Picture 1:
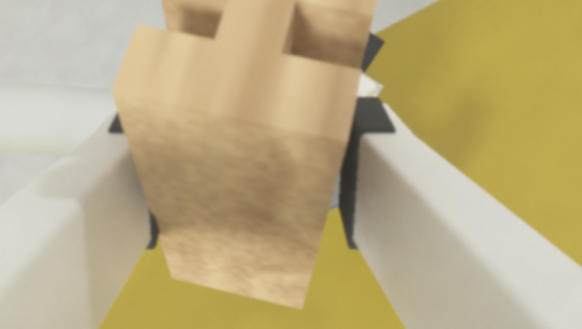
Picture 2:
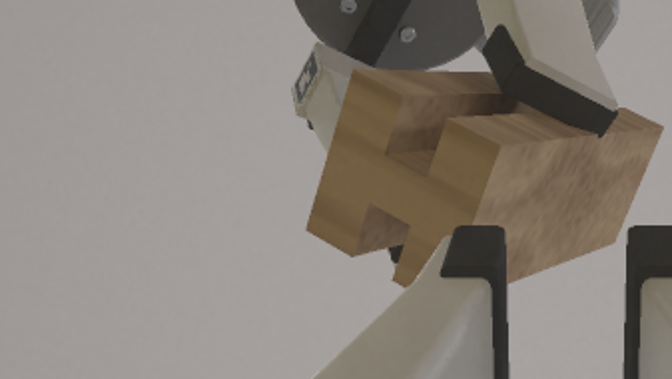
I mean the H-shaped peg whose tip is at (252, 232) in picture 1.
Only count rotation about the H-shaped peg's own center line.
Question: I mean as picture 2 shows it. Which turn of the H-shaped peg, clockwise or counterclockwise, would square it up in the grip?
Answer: clockwise
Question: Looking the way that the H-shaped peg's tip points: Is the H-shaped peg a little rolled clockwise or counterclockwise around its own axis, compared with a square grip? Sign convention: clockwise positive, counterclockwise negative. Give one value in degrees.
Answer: 13.7
